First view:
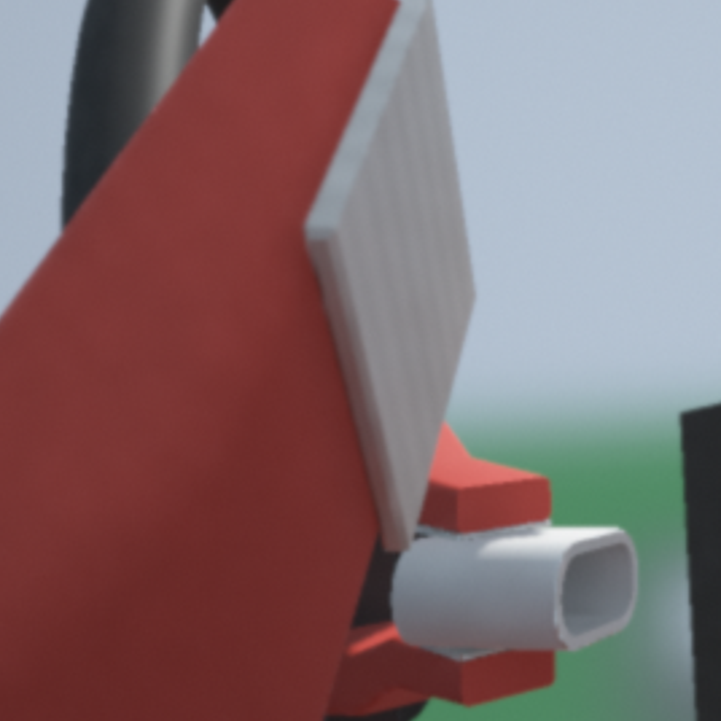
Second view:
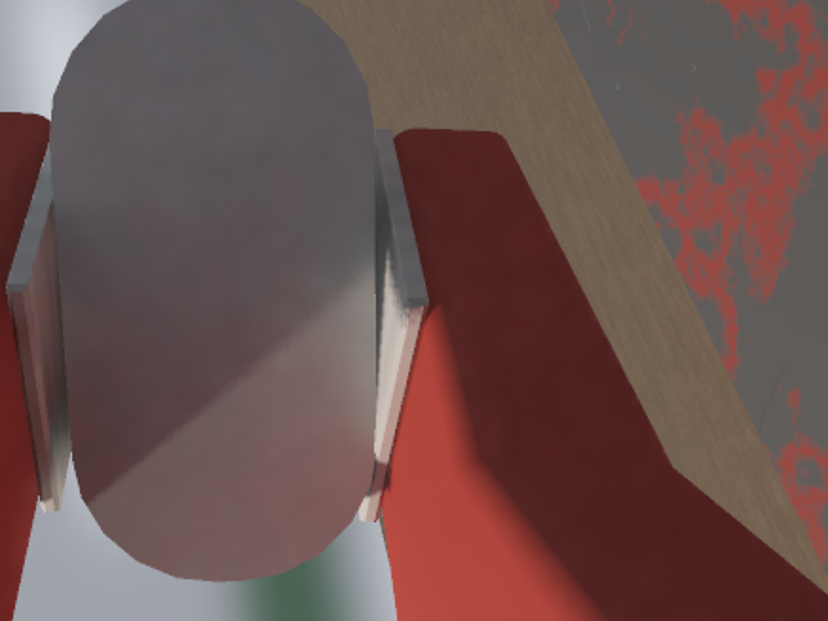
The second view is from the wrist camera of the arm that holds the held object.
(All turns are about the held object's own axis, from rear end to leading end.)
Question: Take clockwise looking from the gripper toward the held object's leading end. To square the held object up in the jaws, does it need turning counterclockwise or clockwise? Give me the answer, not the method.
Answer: Clockwise
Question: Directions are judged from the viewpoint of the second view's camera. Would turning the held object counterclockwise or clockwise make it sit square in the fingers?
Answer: Clockwise
